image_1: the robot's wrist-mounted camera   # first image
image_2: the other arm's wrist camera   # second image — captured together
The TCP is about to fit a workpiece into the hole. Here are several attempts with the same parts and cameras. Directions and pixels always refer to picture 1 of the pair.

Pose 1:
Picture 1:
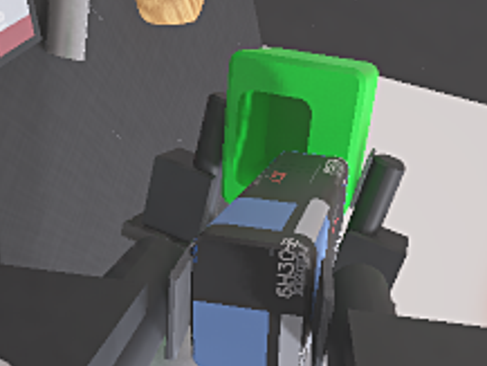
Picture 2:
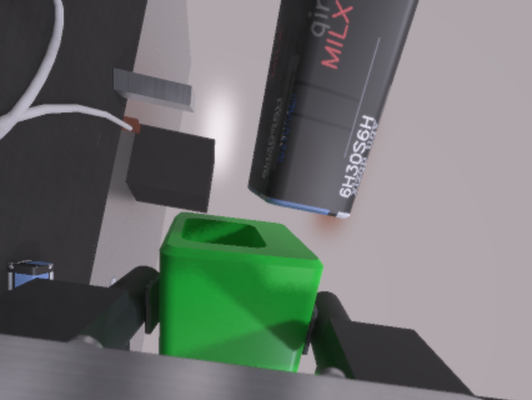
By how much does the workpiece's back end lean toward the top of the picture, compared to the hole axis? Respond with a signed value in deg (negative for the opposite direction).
0
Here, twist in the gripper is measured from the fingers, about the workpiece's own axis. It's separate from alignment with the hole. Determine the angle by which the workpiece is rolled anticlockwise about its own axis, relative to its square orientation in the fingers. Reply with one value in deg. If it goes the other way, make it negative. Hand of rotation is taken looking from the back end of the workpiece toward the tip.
3
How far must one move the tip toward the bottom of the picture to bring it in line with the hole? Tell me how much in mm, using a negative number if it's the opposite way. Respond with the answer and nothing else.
-13.0
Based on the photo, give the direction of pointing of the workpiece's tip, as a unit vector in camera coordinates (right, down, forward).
[0.16, -0.43, 0.89]

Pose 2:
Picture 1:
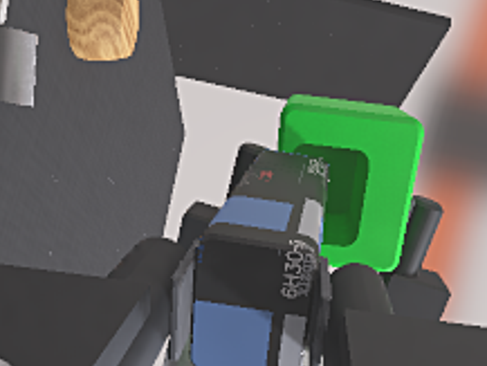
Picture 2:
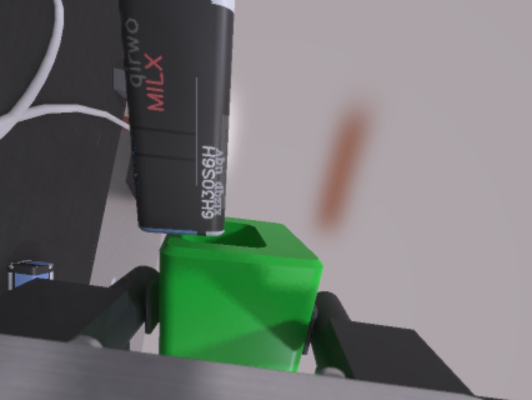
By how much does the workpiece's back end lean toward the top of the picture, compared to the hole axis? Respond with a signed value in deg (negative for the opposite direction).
-2
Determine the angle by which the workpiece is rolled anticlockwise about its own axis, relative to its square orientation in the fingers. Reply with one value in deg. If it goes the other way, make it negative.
0
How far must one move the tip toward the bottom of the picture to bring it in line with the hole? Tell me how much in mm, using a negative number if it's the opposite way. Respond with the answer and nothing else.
-0.3
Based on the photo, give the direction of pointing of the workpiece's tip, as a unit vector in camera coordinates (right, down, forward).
[0.06, -0.43, 0.90]

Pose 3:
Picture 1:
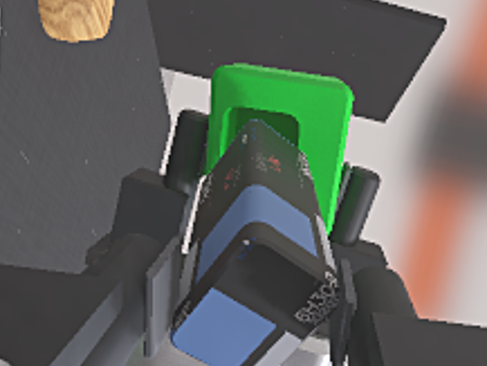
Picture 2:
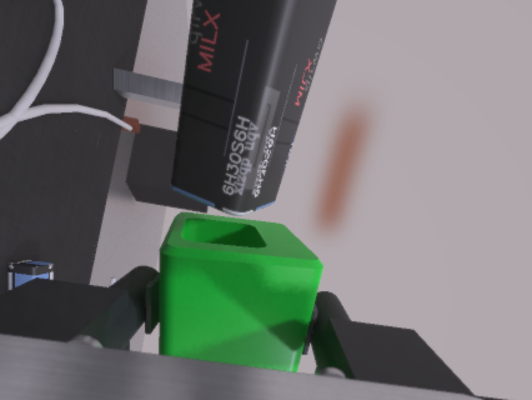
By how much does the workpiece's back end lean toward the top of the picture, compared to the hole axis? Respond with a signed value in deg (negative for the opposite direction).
-9
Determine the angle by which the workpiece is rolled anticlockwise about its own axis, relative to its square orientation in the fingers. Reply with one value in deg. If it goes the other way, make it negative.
-31
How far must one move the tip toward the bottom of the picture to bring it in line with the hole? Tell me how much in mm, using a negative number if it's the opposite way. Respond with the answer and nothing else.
-2.1
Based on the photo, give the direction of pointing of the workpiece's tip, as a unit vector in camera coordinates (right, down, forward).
[-0.09, -0.54, 0.84]
